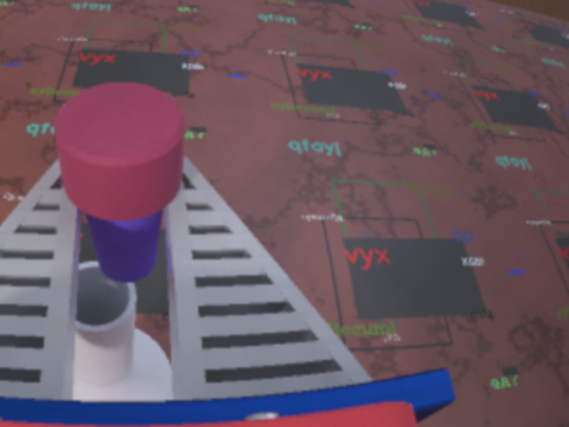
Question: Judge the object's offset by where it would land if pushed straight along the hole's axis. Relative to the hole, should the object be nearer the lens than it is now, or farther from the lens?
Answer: Nearer

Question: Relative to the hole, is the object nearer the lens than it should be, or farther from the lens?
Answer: Farther

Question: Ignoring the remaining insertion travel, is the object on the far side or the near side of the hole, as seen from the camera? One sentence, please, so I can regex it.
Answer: It is on the far side.

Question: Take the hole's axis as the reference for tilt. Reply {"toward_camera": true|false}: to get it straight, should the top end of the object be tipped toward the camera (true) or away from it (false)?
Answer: {"toward_camera": true}

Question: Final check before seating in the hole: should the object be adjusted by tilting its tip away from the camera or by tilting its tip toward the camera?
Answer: It should be adjusted by tilting its tip 2° away from the camera.

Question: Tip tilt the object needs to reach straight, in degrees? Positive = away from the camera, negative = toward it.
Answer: +2°

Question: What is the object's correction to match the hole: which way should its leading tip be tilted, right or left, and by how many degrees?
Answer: Left, 2 degrees

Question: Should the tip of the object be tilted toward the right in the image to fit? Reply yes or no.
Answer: no

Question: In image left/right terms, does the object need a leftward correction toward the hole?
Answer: Yes

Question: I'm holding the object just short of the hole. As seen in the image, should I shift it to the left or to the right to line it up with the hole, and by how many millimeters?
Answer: To the left, 8.1 mm

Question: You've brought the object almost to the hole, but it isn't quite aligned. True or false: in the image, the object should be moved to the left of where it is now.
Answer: True
